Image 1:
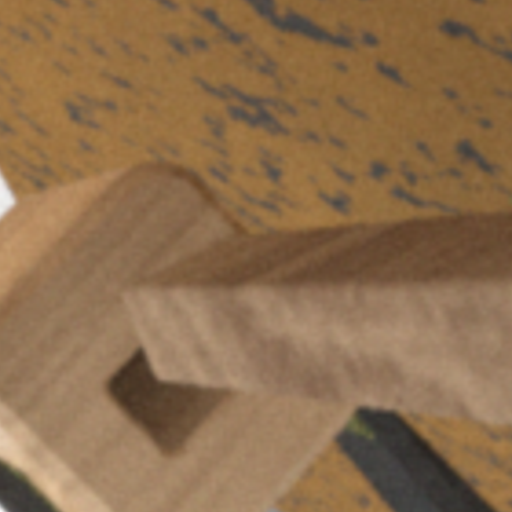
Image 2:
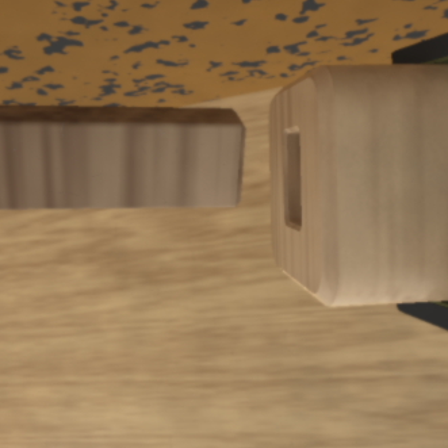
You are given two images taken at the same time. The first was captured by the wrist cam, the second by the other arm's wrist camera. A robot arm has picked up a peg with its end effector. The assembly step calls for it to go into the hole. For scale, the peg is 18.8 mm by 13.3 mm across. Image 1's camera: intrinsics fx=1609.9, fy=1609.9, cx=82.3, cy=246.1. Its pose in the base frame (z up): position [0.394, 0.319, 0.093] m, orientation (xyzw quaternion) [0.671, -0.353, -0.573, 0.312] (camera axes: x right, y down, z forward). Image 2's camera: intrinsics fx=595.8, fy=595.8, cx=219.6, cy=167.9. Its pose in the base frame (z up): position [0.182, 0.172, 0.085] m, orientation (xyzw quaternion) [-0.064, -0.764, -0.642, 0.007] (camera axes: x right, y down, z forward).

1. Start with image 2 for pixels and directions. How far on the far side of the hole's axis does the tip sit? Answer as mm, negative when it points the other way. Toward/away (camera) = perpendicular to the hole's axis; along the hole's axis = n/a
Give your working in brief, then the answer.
Image 2: tip at (238, 156), hole at (291, 178)
Image 1: tip at (197, 306), hole at (186, 370)
Let g be the gap along the axis, d the offset away from image 2's camera, and s the offset downward in image 2
s ≈ -4.8 mm
In image 2 it looks 11.3 mm out along the axis: 0.97 g + 0.23 d = 11.3
In image 1 it looks 0.8 mm out along the axis: 0.35 g - 0.73 d - 0.59 s = 0.8
Solving: g = 9.9 mm, d = 7.5 mm
So: 7.5
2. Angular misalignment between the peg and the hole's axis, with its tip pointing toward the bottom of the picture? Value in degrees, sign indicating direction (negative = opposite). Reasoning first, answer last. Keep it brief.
Tip at (238, 156)
30 mm back along its center line: (98, 156)
If it were straight, that would be at (98, 159)
The difference has a component of 3.1 px toward the top of the picture
At about 4.74 px/mm, that's 3.1 / 4.74 = 0.7 mm
Its rear end leans asin(0.7 / 30) = 1° that way, so its tip points toward the bottom of the picture
So: 1
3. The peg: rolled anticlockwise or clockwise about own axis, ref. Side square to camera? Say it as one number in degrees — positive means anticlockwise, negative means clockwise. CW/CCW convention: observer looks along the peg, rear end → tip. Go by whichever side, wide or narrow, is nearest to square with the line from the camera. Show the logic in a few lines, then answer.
Across its tip, its midline runs from (236, 191) to (241, 120)
Square to the camera, that would run from (238, 194) to (238, 119)
So it's rolled about 20° clockwise
So: -20
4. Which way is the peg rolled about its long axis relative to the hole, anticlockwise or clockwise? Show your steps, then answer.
Across its tip, its midline runs from (236, 191) to (241, 120)
Matched to the hole, that would run from (238, 194) to (238, 119)
So it's rolled about 22° clockwise
So: Clockwise
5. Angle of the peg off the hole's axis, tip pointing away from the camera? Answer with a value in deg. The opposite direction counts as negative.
2
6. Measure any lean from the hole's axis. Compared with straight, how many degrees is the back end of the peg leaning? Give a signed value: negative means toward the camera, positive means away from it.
-2°
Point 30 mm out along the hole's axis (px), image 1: (273, 378)
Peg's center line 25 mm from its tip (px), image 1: (282, 307)
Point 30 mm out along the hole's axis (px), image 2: (145, 181)
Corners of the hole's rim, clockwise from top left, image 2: (283, 133), (298, 129), (300, 228), (285, 221)
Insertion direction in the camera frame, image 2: [0.99, -0.02, 0.12]
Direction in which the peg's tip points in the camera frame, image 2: [0.99, 0.00, 0.15]
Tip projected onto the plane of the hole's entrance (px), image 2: (283, 155)
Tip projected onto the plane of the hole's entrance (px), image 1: (172, 307)
